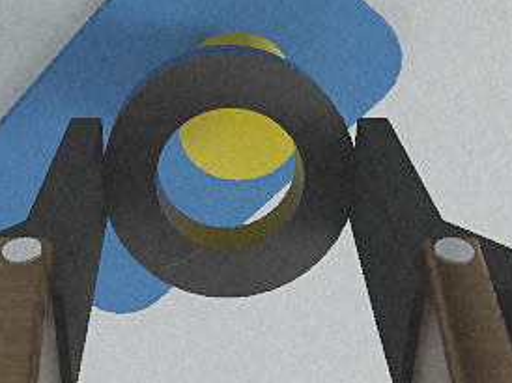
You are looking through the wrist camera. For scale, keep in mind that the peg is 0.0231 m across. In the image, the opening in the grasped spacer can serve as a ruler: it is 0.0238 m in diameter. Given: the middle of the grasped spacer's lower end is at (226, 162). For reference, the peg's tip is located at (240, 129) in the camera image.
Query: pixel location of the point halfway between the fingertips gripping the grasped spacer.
(228, 168)
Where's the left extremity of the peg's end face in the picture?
(179, 134)
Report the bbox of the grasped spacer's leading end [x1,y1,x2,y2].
[107, 44, 344, 272]
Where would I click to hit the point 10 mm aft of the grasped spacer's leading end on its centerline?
(229, 180)
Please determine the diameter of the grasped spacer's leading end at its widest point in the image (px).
238 px
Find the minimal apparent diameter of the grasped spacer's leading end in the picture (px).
226 px
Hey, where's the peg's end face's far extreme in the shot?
(243, 179)
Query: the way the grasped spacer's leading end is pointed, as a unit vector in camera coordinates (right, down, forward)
[-0.03, -0.23, 0.97]
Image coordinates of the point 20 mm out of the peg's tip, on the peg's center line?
(246, 190)
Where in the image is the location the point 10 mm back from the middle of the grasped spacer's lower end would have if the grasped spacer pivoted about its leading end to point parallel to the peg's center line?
(228, 196)
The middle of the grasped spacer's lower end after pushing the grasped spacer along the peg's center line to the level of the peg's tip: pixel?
(223, 115)
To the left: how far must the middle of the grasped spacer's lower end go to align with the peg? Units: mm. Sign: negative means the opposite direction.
-2.9
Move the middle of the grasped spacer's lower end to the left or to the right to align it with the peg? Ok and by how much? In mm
right, 2.9 mm
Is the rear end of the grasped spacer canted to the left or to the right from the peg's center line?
right
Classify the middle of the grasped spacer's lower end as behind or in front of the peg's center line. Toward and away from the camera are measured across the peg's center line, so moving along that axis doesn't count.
in front
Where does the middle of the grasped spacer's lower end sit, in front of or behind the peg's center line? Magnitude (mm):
in front, 3.3 mm
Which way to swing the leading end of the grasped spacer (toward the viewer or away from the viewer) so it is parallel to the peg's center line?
toward
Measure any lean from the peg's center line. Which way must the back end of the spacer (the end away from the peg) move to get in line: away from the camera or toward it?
Away from the camera
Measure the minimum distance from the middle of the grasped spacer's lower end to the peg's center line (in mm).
4.4 mm
